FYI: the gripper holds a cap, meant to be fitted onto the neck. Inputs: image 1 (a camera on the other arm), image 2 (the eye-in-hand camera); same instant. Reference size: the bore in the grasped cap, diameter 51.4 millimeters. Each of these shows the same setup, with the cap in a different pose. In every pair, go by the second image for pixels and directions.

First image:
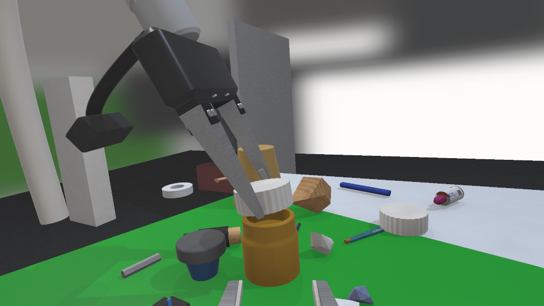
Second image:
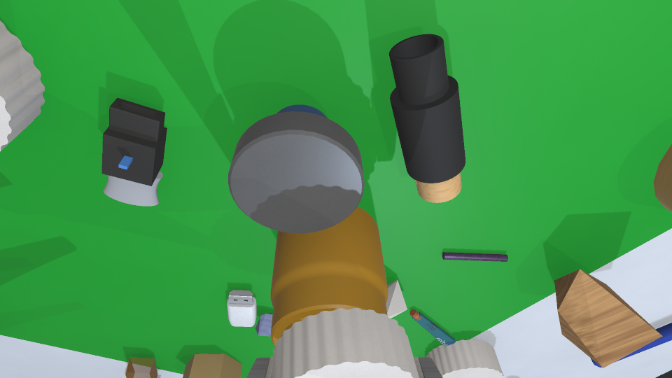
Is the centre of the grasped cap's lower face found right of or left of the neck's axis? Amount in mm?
Right, 4.4 mm
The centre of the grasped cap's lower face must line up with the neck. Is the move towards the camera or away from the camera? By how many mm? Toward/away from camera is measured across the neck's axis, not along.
Away, 3.1 mm
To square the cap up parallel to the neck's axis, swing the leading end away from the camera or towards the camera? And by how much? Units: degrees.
Towards, 7.2°
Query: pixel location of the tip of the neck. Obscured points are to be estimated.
(330, 339)

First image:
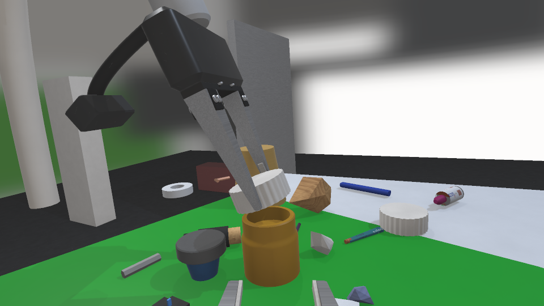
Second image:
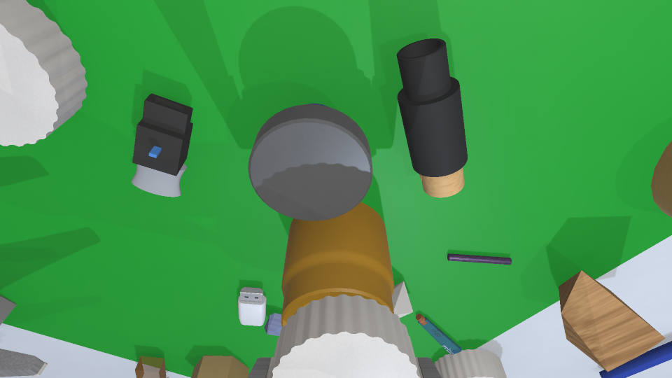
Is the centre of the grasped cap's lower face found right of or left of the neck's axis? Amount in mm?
Right, 2.5 mm
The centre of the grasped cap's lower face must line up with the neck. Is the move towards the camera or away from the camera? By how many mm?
Away, 3.8 mm
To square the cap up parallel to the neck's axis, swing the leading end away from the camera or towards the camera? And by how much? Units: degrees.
Towards, 18.1°
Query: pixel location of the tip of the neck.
(337, 326)

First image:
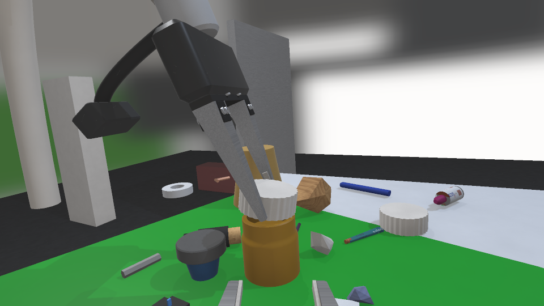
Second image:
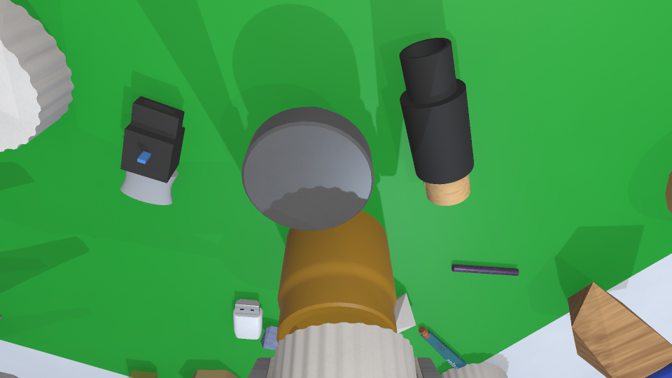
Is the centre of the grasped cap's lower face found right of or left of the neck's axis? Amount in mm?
Right, 2.8 mm
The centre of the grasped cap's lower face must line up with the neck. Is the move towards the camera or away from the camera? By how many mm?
Away, 1.4 mm
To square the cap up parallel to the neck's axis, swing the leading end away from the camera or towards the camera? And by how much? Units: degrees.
Away, 9.0°
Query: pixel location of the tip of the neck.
(337, 342)

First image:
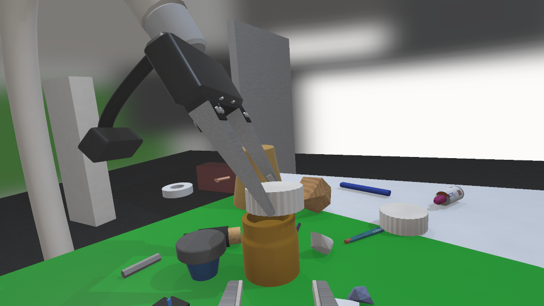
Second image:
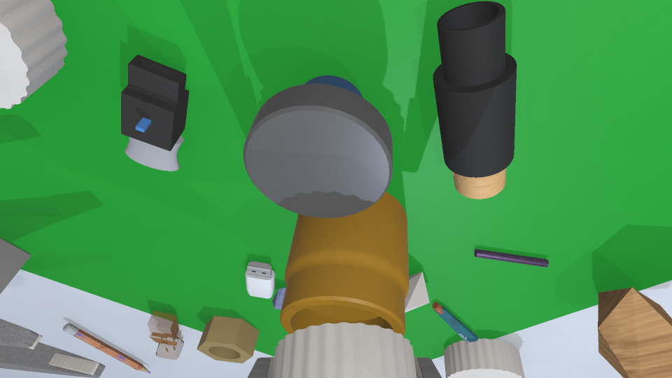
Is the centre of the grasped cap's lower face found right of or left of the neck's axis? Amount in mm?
Right, 2.0 mm
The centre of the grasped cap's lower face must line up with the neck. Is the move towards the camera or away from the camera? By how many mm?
Towards, 6.8 mm
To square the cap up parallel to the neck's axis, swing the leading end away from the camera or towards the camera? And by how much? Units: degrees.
Towards, 0.8°
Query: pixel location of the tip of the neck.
(341, 329)

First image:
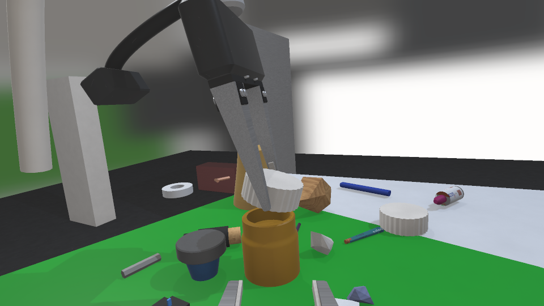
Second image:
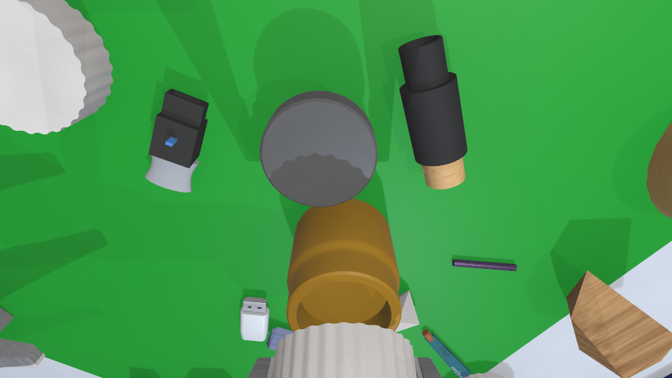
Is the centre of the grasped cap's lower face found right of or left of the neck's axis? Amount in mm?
Left, 0.2 mm
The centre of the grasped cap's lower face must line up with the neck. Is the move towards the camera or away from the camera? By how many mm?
Towards, 2.7 mm
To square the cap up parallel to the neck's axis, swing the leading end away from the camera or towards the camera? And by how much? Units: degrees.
Away, 16.2°
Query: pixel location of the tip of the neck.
(343, 317)
